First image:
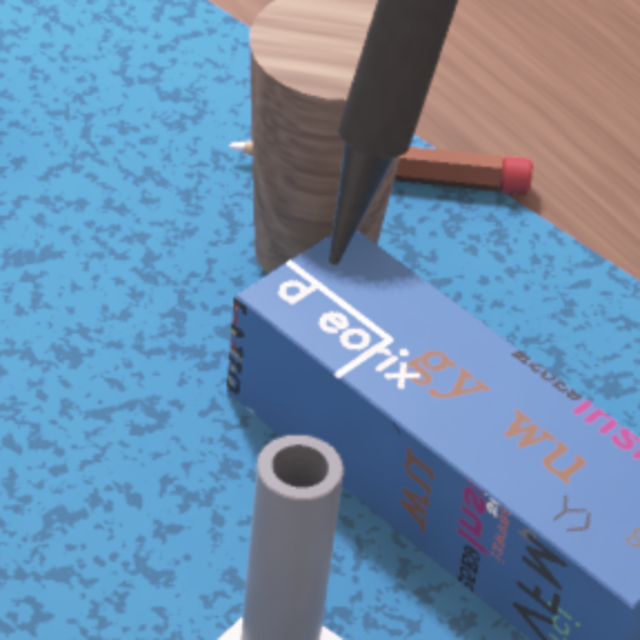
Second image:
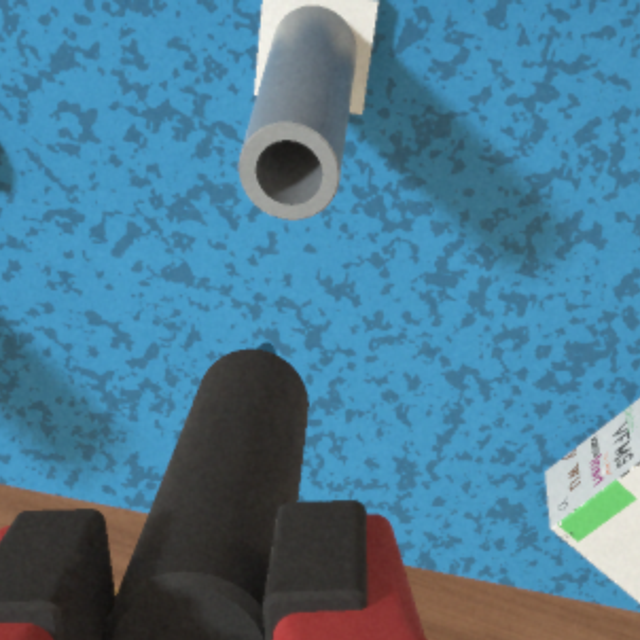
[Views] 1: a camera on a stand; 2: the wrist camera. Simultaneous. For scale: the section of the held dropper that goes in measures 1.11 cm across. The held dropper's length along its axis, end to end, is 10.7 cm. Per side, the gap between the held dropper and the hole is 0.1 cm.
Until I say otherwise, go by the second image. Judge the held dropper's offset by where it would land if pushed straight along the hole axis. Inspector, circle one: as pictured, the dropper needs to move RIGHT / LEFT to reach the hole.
Left

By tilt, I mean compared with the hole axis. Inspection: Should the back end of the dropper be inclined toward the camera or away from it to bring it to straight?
The back end should be inclined 17° away from the camera.

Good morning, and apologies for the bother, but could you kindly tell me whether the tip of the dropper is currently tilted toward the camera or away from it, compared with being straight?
Away
